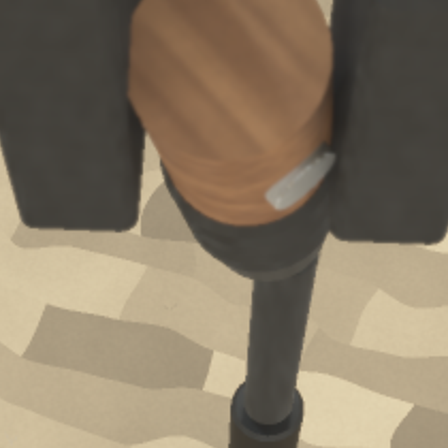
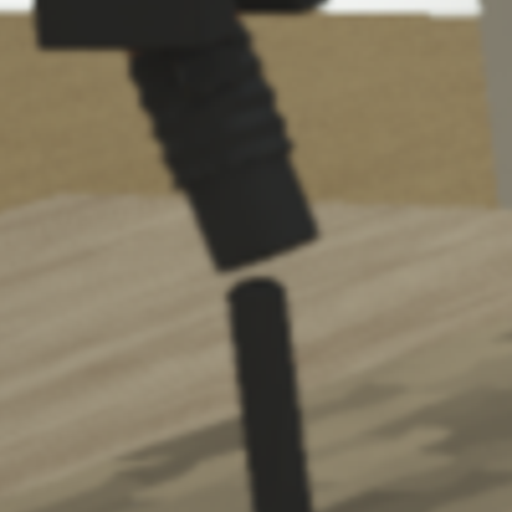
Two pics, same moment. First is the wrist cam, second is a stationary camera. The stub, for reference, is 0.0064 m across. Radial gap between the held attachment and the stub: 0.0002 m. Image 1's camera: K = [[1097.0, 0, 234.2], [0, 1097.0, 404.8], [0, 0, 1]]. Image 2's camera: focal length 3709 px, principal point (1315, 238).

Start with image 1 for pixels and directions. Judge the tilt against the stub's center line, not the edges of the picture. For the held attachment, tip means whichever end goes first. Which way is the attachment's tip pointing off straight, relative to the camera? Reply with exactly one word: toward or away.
away
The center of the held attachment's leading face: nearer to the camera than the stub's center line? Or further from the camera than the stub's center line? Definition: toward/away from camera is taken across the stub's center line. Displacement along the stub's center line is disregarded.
further
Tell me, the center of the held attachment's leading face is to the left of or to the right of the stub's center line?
left
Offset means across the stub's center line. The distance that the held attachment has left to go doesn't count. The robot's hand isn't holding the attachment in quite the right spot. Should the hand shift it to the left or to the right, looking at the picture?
It should shift it to the right.
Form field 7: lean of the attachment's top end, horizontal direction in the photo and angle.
Left, 4°
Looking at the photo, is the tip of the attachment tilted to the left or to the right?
To the right.
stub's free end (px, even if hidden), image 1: (288, 242)
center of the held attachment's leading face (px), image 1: (267, 221)
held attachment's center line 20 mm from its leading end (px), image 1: (252, 161)
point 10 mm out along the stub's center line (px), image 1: (296, 182)
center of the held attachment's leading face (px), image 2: (269, 256)
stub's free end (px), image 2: (254, 280)
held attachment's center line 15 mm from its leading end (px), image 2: (218, 126)
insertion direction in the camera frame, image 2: [0.06, 0.98, 0.21]
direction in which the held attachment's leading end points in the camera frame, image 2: [0.36, 0.93, 0.03]
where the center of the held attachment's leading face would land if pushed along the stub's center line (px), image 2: (272, 275)
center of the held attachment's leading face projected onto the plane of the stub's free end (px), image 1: (266, 233)
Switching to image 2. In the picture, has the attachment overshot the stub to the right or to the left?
It has overshot to the right.
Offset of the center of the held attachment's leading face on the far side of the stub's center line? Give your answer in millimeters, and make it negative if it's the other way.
+1
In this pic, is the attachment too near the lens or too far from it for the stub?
Too far
